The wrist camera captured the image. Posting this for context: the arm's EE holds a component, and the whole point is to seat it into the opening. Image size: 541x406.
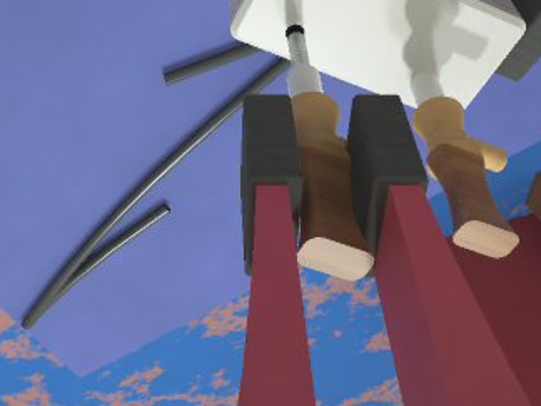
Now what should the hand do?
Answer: It's lined up and straight, so slide it straight in.
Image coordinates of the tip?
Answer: (296, 39)
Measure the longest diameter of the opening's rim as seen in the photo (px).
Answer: 20
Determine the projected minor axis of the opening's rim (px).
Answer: 17
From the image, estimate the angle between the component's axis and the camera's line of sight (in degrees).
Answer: 31
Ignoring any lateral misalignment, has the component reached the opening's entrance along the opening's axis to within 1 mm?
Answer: no
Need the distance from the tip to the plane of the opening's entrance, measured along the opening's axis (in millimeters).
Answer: 2.6
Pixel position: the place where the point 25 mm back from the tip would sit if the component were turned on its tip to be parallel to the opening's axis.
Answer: (308, 109)
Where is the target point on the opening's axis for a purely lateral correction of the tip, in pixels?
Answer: (296, 39)
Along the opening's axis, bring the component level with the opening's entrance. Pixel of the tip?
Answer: (295, 33)
